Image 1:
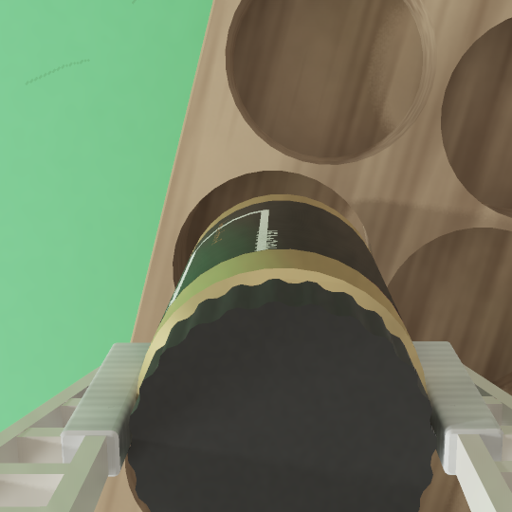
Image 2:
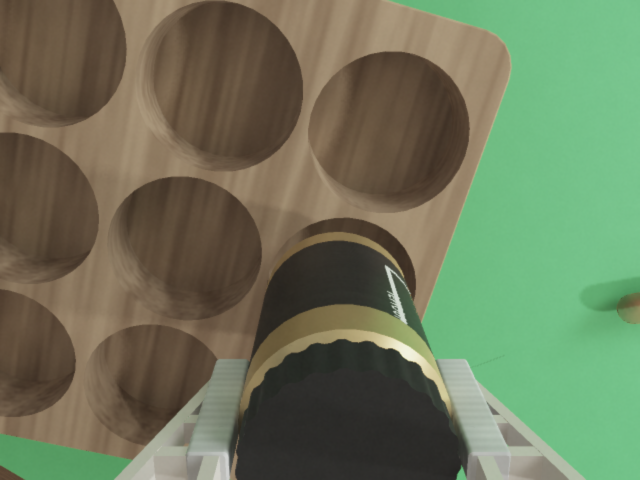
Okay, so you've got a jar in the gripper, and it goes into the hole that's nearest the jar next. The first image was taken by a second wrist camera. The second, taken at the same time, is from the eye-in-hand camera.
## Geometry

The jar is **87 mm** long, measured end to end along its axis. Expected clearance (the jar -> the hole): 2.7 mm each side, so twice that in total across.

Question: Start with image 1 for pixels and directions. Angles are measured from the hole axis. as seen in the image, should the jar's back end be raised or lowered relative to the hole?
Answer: it should be raised.

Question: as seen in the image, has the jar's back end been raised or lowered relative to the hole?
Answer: it's been lowered.

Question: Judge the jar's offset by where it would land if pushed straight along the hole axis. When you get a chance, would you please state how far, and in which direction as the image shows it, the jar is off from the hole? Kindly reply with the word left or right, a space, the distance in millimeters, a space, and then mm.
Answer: right 2 mm

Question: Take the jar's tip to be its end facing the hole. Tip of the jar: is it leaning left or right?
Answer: Left.

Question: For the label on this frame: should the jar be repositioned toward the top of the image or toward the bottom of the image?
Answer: Top

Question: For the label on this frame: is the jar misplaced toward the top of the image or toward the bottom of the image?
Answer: Bottom

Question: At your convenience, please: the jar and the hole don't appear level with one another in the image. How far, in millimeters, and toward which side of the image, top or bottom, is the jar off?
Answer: Toward the bottom, 2 mm
